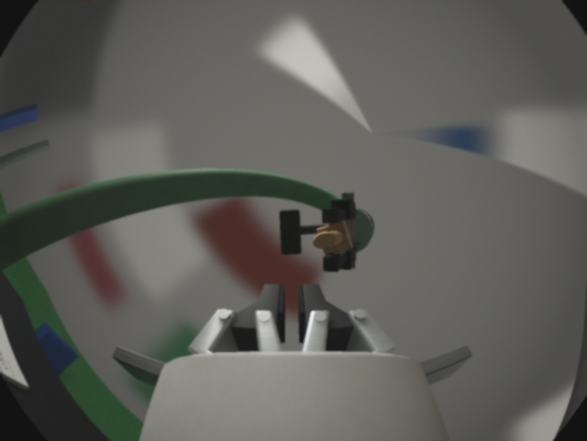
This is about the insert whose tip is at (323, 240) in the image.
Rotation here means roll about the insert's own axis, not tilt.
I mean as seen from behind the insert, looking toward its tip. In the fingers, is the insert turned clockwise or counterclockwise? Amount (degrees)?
17° clockwise

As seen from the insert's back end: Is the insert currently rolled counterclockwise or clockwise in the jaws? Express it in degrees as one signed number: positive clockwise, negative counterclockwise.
+17

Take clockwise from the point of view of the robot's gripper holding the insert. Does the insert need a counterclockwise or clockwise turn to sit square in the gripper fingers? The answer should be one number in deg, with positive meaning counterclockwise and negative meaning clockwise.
+17
